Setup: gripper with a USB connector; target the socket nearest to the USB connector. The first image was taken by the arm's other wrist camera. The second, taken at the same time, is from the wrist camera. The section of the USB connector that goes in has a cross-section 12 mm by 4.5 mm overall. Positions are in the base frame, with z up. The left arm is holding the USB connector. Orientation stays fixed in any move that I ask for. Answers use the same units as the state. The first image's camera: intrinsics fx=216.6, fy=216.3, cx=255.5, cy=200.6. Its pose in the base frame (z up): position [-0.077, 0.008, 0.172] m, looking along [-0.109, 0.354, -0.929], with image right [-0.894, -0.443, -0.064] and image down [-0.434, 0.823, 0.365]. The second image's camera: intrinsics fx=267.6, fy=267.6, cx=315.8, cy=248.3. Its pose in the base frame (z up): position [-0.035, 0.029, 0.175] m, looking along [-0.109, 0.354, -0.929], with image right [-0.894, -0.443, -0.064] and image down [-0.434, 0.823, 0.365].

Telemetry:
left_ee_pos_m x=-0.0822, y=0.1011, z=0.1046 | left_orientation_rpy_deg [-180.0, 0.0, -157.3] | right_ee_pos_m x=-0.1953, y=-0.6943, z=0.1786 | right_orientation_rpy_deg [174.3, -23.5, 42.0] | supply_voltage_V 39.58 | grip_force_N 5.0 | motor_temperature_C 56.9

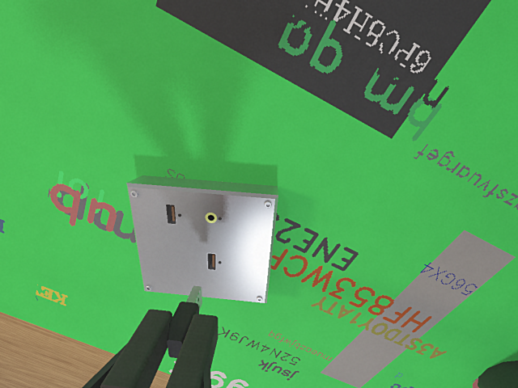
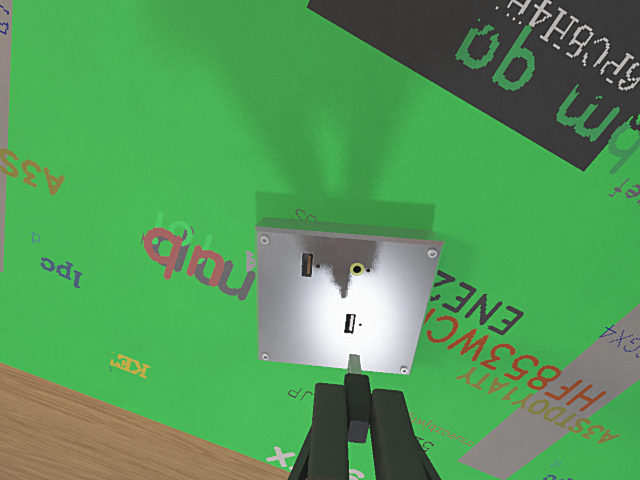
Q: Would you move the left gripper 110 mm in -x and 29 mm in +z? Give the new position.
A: x=-0.1922, y=0.1011, z=0.1336
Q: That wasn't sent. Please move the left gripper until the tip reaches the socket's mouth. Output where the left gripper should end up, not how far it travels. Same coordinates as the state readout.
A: x=-0.0824, y=0.1010, z=0.0765
